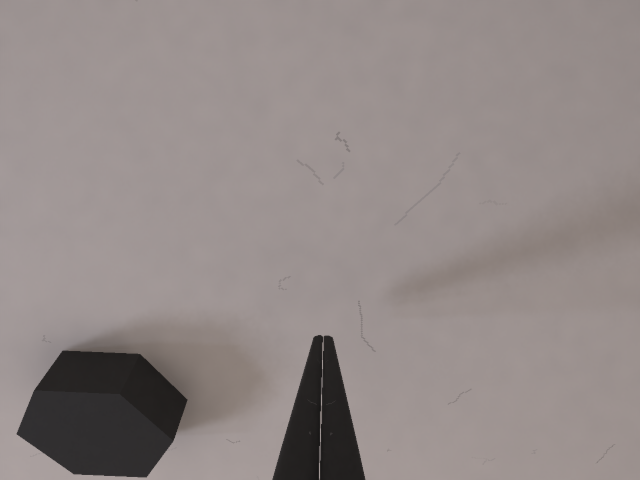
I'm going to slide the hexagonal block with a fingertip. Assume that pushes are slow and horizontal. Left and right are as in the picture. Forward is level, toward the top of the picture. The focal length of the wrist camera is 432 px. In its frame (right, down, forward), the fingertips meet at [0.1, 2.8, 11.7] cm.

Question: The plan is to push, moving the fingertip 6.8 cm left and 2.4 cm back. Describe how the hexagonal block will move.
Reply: It slides, and turns counterclockwise by about 20° (seen from above).

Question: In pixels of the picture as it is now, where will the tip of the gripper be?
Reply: [100, 396]

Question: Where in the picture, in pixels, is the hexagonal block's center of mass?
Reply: [105, 416]
